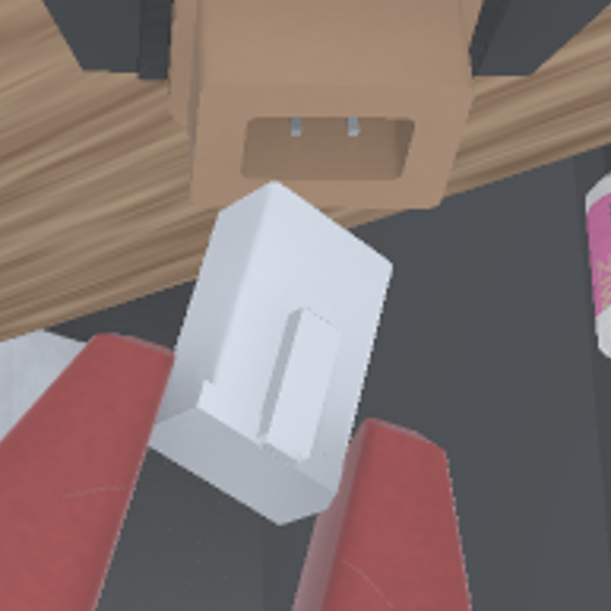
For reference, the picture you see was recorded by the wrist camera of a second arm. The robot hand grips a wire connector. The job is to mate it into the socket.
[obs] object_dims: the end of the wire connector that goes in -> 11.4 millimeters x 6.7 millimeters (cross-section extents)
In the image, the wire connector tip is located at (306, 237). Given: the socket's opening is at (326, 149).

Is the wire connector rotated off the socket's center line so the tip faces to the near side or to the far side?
Far side
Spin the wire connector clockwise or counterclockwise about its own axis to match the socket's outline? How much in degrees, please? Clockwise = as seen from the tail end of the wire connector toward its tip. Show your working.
Across its tip, its midline runs from (245, 193) to (365, 278)
Matched to the socket, that would run from (227, 218) to (385, 256)
So it's rolled about 34° clockwise
So: 34° counterclockwise
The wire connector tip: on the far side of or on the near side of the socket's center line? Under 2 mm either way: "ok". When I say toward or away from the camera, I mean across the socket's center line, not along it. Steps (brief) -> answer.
Tip at (306, 237), socket at (326, 149)
Gap along the axis ≈ 8.2 mm
Pushed straight in, it lands at (300, 143)
Its miss has a component of 8.4 px to the near side
Scale that way ≈ 8.48 px/mm
Offset = 8.4 / 8.48 = 1.0 mm
So: ok
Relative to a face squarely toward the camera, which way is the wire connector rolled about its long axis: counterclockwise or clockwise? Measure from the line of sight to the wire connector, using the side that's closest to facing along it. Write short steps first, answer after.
Across its tip, its midline runs from (245, 193) to (365, 278)
Square to the camera, that would run from (228, 215) to (385, 258)
So it's rolled about 32° clockwise
So: Clockwise
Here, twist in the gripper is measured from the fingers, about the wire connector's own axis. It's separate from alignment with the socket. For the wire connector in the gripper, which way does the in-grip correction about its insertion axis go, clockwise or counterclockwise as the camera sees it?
counterclockwise
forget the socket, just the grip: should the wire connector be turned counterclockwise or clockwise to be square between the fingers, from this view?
counterclockwise
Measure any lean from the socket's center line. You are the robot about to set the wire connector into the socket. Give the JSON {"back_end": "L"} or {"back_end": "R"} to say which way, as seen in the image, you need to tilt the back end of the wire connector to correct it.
{"back_end": "R"}
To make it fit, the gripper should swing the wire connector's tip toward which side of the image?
Left
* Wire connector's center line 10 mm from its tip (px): (272, 354)
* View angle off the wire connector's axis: 54°
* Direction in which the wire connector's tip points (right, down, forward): [0.27, -0.84, 0.46]
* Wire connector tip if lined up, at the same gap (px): (333, 243)
